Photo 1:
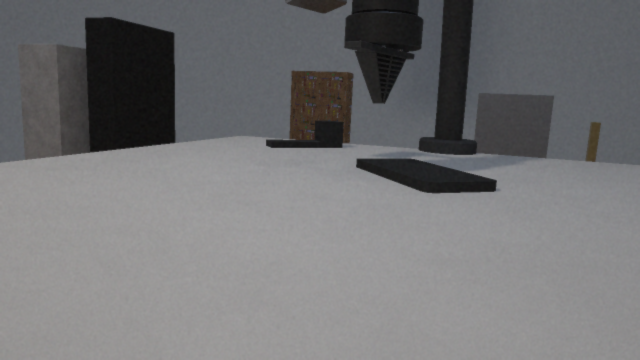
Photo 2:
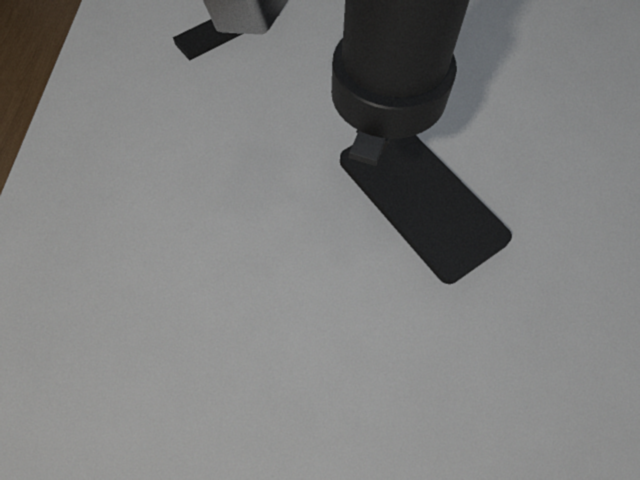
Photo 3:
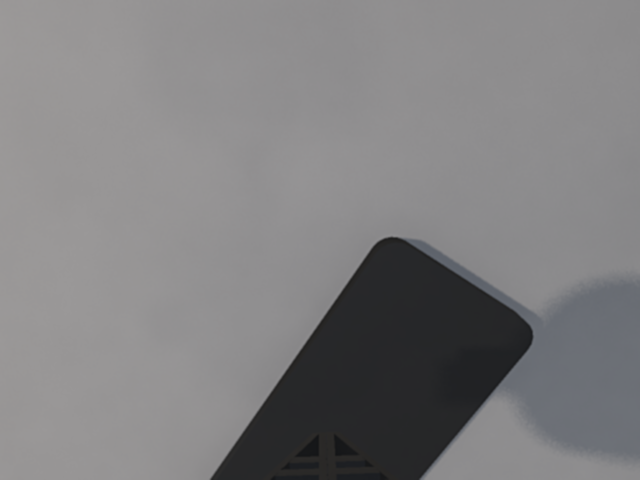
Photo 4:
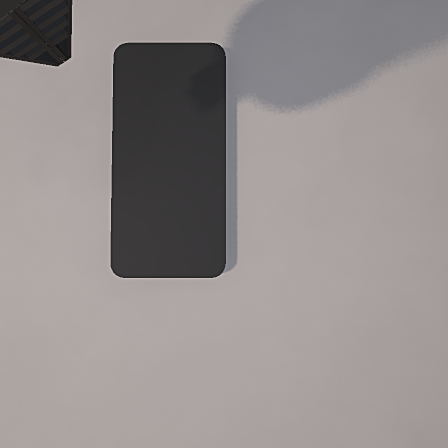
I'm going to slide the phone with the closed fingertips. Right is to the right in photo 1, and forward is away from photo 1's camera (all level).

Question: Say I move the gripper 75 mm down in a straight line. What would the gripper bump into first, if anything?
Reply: The phone
